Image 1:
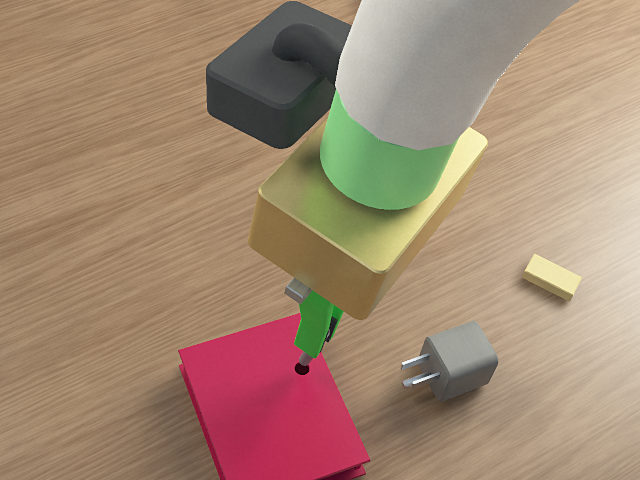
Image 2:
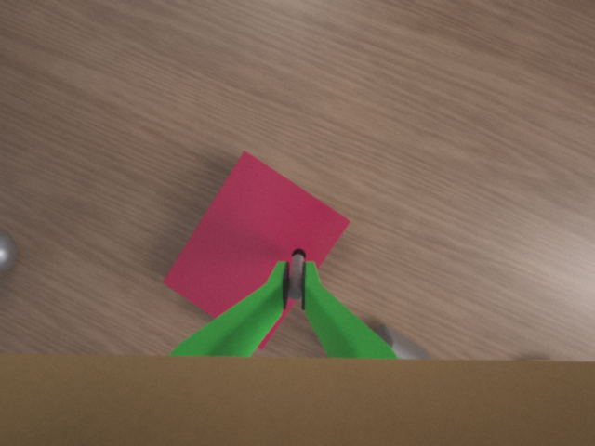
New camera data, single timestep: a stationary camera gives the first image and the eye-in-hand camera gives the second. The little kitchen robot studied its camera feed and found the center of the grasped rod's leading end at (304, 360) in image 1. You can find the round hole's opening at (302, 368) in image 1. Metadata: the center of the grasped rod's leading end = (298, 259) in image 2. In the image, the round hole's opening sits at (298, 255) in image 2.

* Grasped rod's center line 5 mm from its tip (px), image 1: (306, 356)
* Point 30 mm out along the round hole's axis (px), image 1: (306, 341)
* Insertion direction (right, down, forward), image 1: [-0.08, 0.57, 0.82]
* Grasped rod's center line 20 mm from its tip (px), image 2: (296, 275)
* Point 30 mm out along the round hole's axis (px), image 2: (294, 266)
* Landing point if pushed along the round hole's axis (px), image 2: (299, 256)
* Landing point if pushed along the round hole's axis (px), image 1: (303, 368)
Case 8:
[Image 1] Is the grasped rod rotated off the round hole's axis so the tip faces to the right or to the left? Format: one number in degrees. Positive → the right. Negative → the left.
-11
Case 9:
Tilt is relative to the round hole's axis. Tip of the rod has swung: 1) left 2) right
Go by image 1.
1
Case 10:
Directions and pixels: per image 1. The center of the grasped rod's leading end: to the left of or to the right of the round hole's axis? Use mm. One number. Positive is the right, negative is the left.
0.6
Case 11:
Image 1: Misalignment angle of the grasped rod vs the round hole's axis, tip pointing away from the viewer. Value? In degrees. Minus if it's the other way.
3
